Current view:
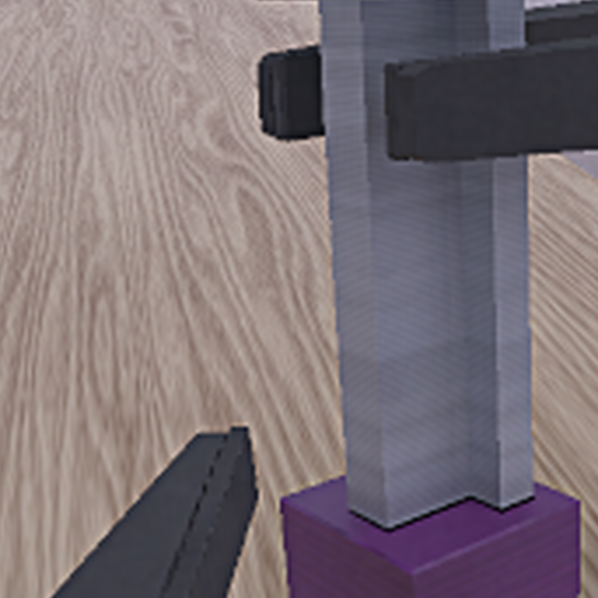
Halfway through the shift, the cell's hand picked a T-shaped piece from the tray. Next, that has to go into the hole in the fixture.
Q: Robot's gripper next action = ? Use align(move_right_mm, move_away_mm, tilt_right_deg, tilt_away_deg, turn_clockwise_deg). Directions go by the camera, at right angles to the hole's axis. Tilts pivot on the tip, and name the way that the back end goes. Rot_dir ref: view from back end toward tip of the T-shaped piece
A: align(0.1, 0.1, 0, -1, 0)
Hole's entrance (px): (428, 497)
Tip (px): (427, 495)
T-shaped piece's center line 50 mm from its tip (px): (408, 49)
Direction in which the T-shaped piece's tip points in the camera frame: [0.02, 0.95, 0.33]
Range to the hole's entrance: 14.6 cm
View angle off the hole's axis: 64°
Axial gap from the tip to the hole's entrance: 0.4 mm
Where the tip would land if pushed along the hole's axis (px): (427, 498)
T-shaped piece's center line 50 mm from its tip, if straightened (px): (411, 50)
